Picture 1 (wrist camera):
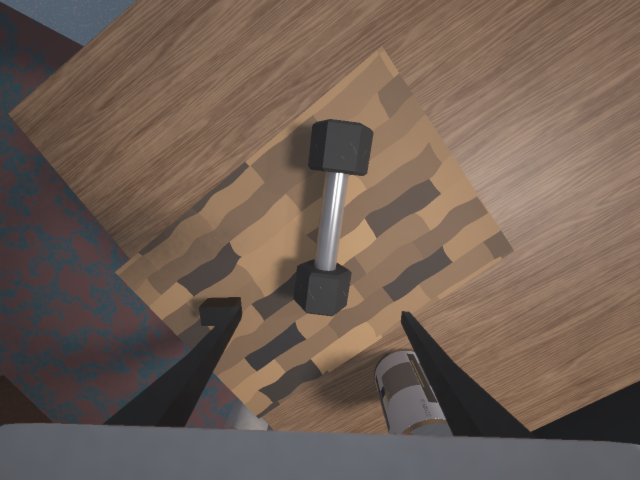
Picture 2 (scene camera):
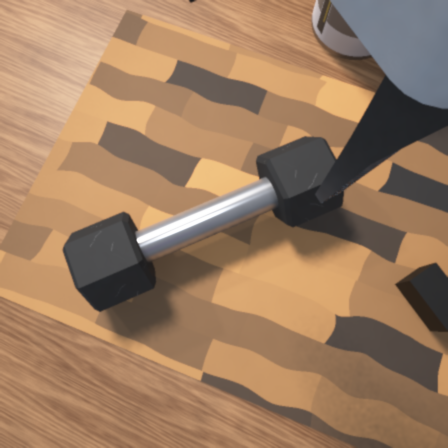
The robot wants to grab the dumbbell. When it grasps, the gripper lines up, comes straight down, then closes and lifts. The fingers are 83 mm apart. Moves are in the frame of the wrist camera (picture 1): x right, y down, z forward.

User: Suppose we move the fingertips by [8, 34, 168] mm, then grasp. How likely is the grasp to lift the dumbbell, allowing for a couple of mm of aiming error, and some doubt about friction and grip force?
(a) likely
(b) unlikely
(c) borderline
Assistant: b

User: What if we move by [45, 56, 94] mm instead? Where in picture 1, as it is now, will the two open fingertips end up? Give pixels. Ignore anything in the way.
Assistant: [324, 349] and [422, 351]

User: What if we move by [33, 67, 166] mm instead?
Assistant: [312, 333] and [387, 335]
